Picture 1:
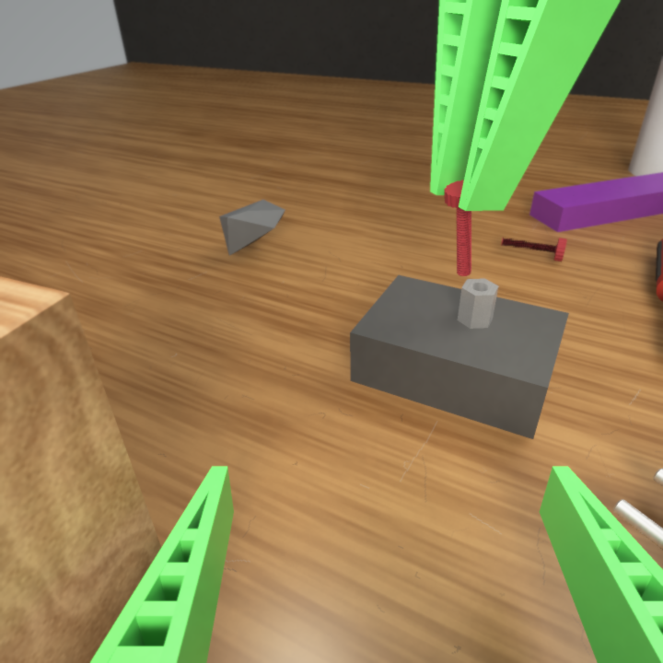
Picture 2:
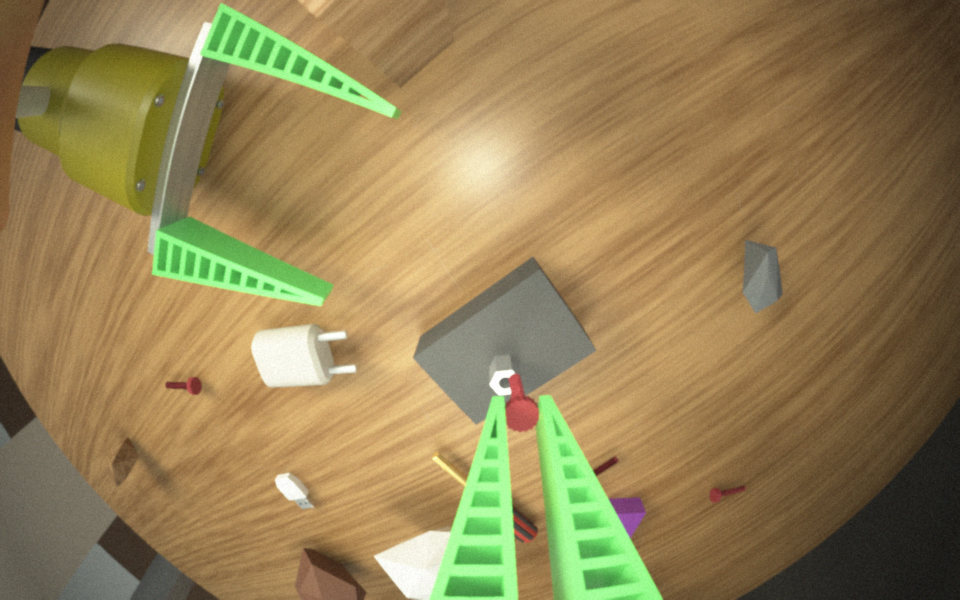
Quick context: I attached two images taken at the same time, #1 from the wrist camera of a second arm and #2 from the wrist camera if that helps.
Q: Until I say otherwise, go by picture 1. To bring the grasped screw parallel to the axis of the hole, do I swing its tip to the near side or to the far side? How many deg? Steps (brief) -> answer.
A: If it were straight, the grasped screw would be seen about 62° from end-on
It's seen about 56° from end-on
Its rear end leans 62 - 56 = 6° to the near side, so its tip points to the far side
So: near side, 6°
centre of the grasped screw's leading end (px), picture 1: (464, 272)
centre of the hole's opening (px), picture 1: (480, 286)
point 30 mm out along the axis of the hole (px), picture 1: (493, 206)
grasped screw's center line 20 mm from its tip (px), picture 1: (463, 221)
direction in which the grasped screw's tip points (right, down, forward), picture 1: [0.16, 0.76, 0.63]
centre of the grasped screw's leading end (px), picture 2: (514, 378)
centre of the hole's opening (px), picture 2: (505, 382)
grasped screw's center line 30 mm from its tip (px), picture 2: (521, 414)
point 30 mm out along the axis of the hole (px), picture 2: (509, 428)
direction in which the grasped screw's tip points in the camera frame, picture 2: [0.01, -0.19, 0.98]
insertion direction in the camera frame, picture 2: [0.01, -0.34, 0.94]
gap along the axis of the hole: 5.5 mm
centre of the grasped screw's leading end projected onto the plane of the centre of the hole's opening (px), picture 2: (513, 371)
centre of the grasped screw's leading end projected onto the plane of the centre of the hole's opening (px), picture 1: (462, 286)

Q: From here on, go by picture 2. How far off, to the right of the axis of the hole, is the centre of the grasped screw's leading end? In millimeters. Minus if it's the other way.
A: 3.9

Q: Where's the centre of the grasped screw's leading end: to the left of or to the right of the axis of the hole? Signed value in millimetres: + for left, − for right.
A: -3.9
